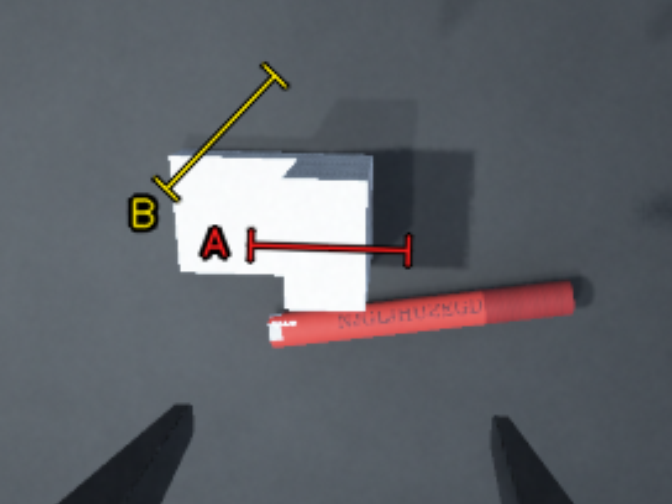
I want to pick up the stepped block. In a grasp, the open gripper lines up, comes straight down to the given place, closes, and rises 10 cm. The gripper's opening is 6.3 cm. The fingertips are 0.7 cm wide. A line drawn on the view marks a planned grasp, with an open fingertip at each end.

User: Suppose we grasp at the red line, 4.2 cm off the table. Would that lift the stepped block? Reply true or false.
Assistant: true
